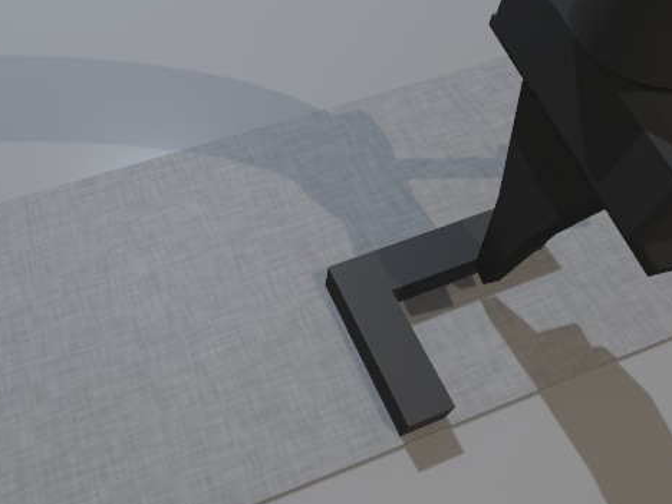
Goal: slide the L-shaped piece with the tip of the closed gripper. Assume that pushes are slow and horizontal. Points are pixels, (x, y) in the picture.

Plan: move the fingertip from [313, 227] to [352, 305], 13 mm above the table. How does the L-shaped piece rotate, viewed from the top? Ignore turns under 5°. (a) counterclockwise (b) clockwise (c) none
a
